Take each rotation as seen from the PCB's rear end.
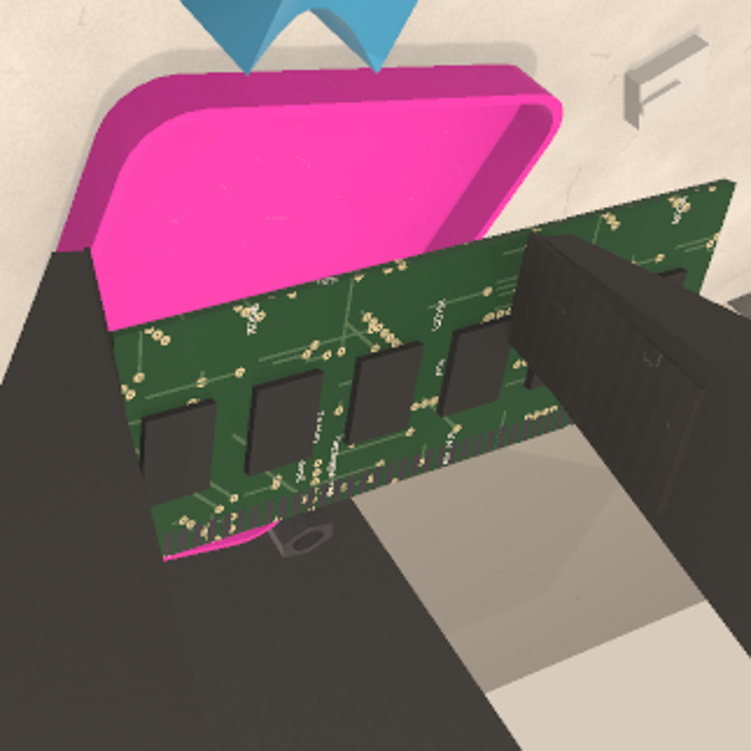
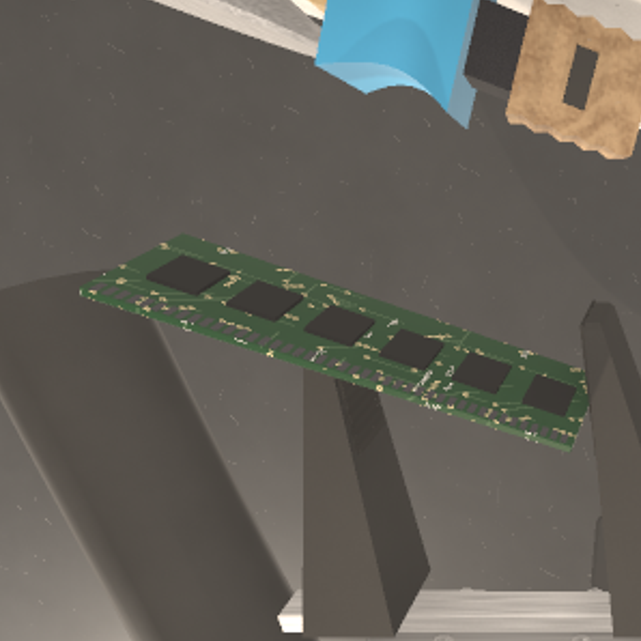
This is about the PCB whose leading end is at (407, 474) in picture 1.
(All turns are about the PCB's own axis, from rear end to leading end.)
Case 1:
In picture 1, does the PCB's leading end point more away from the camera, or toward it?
away

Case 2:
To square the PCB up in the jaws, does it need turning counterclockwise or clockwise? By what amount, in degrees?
clockwise, 21 degrees

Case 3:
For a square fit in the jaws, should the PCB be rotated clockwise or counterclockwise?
clockwise
